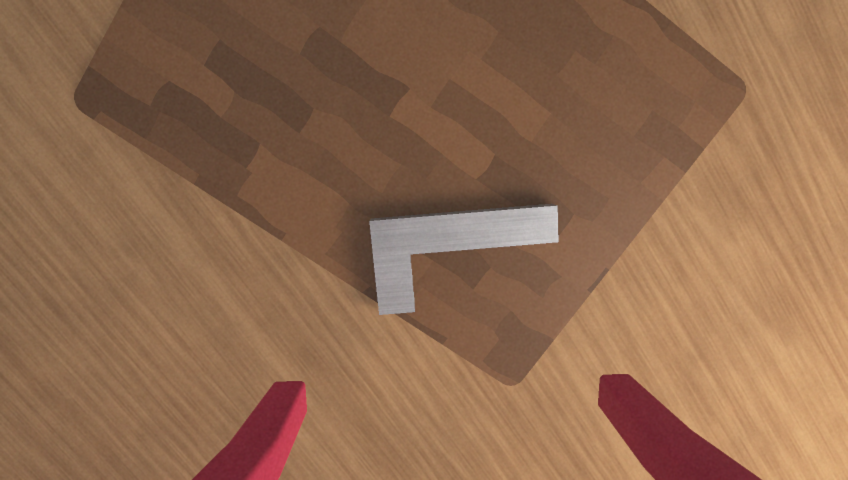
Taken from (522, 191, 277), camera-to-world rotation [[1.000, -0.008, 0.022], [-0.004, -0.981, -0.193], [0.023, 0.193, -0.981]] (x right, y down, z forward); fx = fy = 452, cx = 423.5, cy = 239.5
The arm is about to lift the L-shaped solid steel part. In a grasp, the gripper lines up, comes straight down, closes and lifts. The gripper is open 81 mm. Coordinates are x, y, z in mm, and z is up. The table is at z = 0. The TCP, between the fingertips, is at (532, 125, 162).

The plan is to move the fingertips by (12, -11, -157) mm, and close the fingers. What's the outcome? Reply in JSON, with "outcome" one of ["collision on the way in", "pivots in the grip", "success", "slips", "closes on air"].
{"outcome": "collision on the way in"}

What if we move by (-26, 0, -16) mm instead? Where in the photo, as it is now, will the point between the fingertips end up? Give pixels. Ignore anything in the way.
(365, 368)

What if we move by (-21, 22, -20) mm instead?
(379, 295)

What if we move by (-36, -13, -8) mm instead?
(329, 422)

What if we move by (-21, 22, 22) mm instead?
(366, 354)
